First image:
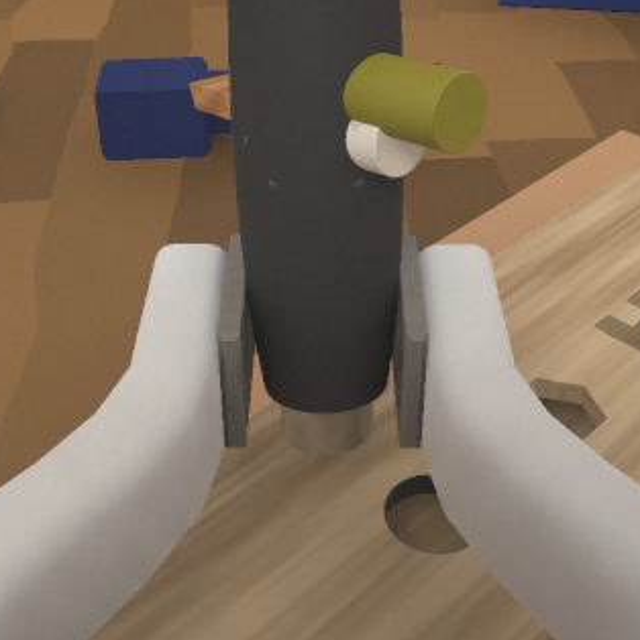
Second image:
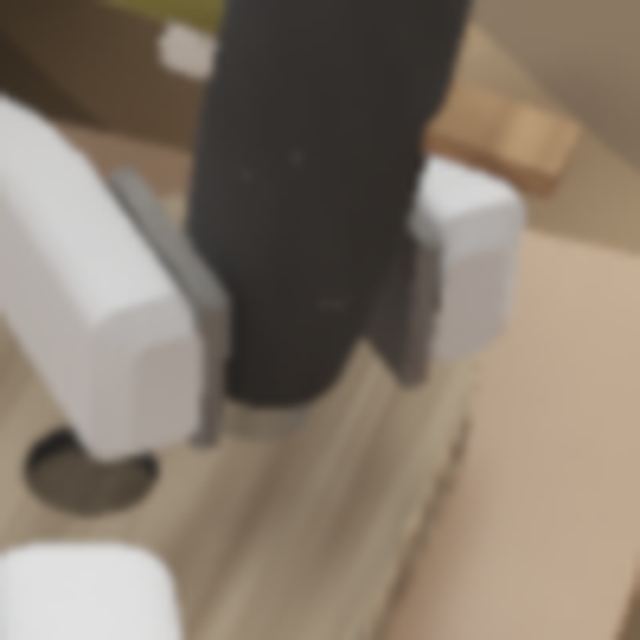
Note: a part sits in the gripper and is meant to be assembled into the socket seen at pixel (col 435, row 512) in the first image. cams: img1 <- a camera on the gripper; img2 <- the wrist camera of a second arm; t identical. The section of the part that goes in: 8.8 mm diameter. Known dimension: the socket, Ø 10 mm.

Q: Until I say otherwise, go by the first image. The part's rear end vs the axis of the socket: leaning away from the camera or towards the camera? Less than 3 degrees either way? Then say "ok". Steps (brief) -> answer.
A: If it were straight, the part would be seen about 46° from end-on
It's seen about 56° from end-on
Its rear end leans 56 - 46 = 10° away from the camera, so its tip points towards the camera
Answer: away
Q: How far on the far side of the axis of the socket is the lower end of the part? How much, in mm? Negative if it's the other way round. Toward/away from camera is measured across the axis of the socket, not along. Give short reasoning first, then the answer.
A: The first image: tip at (327, 429), socket at (435, 512)
The second image: tip at (251, 394), socket at (90, 469)
Let g be the gap along the axis, d the offset away from the first image's camera, and s the offset to the right in the first image
s ≈ -10.7 mm
In the first image it looks 6.5 mm out along the axis: 0.67 g + 0.74 d + 0.06 s = 6.5
In the second image it looks 5.3 mm out along the axis: 0.72 g - 0.65 d - 0.23 s = 5.3
Solving: g = 7.0 mm, d = 3.3 mm
Answer: 3.3
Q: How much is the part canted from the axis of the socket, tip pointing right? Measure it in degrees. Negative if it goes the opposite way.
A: 3
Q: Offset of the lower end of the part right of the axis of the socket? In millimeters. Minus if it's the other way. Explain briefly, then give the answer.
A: Tip at (327, 429), socket at (435, 512)
Gap along the axis ≈ 6.9 mm
Pushed straight in, it lands at (327, 480)
Its miss has a component of 109.4 px left
Scale that way ≈ 10.21 px/mm
Offset = 109.4 / 10.21 = 10.7 mm
Answer: -10.7
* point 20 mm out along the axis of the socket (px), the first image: (448, 352)
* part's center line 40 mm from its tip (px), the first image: (314, 16)
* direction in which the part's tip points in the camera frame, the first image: [0.02, 0.93, 0.37]
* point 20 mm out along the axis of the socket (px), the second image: (92, 253)
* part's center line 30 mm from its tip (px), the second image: (325, 89)
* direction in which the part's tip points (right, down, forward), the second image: [-0.05, 0.61, 0.79]
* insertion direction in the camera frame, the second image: [0.05, 0.73, 0.69]
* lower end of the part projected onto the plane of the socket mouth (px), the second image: (246, 466)
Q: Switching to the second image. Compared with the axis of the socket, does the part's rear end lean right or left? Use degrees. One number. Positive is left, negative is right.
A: -6
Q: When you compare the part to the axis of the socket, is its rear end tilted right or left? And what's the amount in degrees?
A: right, 6 degrees
